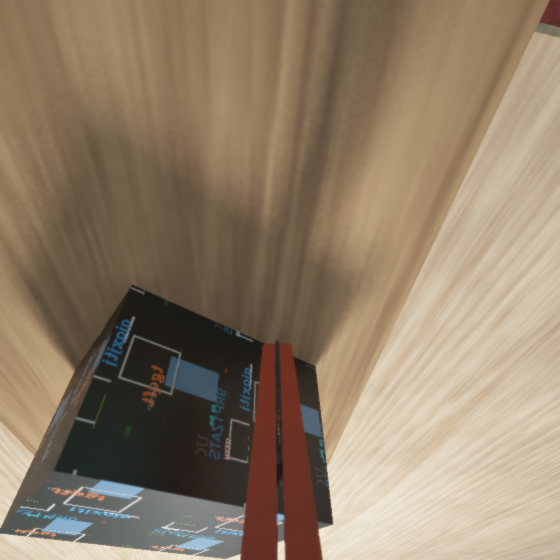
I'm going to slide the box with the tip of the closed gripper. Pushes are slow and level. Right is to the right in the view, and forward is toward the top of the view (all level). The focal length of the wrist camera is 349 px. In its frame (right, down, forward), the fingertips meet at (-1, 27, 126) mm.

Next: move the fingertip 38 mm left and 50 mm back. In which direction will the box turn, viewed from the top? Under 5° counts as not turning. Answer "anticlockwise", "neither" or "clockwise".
neither

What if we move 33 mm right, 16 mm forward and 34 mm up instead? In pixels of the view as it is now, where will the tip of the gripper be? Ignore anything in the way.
(408, 426)

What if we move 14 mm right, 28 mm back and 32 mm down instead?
(306, 332)
